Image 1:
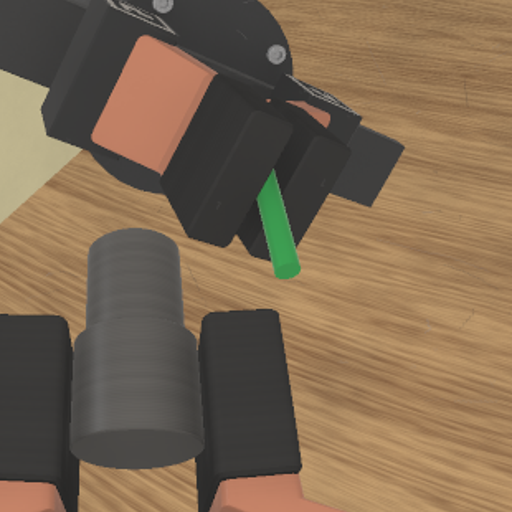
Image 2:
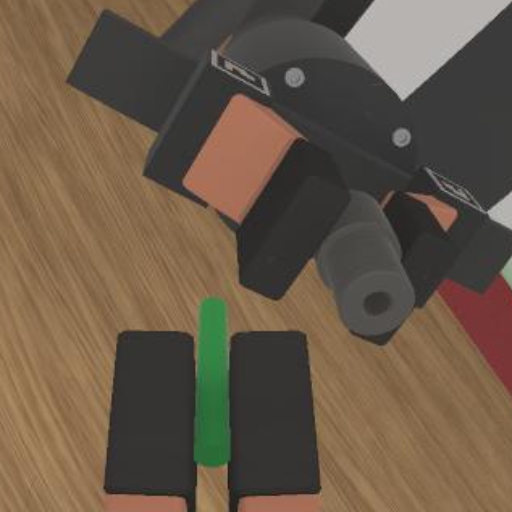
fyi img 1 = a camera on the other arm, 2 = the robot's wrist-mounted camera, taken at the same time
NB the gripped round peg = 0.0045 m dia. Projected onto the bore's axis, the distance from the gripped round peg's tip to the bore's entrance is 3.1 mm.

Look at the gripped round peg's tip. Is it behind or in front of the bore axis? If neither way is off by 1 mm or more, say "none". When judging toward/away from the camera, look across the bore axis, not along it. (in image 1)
behind

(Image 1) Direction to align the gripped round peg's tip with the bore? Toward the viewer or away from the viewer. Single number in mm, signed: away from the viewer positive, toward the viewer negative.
-15.0

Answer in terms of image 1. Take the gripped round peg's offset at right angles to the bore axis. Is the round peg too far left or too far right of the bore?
right

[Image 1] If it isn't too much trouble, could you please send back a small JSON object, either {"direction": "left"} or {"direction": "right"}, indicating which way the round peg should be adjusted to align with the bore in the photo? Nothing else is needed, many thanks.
{"direction": "left"}

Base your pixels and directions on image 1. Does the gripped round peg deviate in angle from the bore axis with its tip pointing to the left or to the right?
right

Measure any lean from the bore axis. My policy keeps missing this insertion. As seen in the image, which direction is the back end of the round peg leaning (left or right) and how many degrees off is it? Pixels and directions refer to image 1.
Left, 2.1 degrees

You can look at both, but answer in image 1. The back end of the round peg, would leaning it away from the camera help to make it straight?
No
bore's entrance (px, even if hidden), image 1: (133, 253)
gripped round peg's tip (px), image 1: (287, 271)
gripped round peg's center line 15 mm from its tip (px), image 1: (271, 206)
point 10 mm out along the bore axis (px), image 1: (132, 202)
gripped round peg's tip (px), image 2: (213, 308)
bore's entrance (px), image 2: (377, 305)
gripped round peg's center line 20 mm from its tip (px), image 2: (212, 395)
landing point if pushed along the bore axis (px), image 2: (213, 297)
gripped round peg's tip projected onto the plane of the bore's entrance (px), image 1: (290, 286)

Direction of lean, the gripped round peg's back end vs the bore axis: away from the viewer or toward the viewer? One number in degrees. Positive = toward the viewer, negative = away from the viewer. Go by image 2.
-3.6

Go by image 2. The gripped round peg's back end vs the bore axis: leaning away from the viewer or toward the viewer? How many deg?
away, 3.6°
